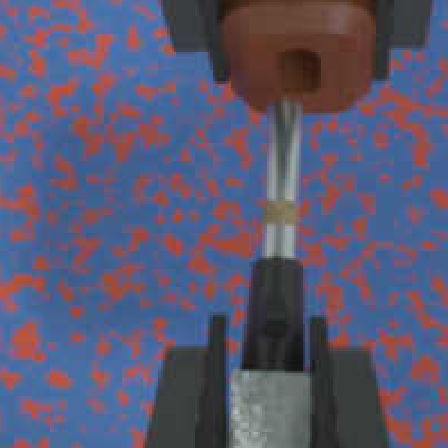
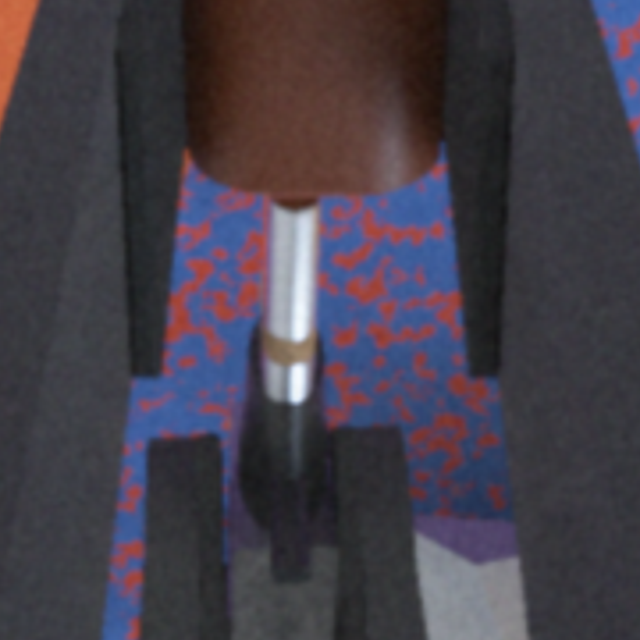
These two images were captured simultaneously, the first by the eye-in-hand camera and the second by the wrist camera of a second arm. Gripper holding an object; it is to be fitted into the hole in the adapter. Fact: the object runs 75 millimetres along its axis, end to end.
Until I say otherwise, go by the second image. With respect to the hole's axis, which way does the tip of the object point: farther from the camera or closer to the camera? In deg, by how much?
closer, 1 degree

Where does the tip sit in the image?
[293, 169]

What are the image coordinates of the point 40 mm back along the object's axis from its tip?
[277, 574]

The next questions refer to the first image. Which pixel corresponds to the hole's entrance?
[299, 71]

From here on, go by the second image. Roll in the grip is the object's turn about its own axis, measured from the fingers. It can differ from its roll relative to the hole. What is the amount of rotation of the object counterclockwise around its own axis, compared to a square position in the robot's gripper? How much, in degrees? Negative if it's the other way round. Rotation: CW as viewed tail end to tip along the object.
0

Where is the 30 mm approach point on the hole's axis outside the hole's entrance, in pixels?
[315, 447]

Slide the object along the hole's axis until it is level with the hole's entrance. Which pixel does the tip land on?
[292, 109]

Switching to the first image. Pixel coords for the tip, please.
[285, 115]

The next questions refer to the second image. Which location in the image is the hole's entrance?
[315, 112]

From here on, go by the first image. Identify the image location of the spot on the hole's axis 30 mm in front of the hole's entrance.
[296, 349]

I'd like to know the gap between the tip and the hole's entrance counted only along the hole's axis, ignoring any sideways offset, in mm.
4.9 mm

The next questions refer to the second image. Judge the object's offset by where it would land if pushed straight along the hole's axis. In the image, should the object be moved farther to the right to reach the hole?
Yes

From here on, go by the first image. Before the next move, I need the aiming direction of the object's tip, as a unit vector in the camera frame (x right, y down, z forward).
[0.05, -0.95, 0.29]

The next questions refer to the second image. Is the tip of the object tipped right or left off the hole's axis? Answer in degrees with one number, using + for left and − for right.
-2

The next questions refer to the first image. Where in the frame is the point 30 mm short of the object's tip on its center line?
[271, 400]

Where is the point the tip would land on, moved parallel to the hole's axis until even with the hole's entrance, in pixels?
[286, 73]

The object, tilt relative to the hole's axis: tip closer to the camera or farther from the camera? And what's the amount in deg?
closer, 1 degree

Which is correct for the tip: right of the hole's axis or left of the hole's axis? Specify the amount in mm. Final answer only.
left, 1.4 mm

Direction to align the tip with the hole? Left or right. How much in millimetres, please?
right, 1.4 mm
